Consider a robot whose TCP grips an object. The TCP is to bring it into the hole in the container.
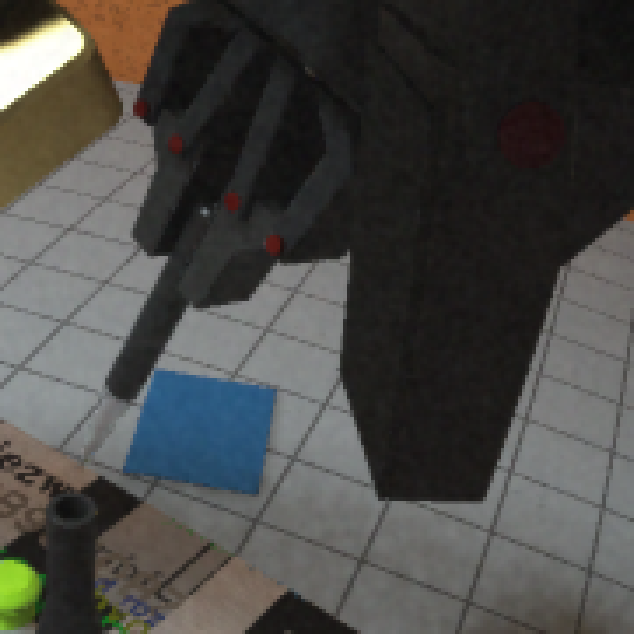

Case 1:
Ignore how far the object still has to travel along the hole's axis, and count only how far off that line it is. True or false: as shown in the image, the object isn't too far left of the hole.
True
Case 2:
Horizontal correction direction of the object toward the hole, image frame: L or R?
L
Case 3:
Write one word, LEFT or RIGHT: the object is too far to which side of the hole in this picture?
RIGHT
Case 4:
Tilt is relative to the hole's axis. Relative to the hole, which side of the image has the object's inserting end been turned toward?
Left
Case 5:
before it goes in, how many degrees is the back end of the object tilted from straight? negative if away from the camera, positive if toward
+8°
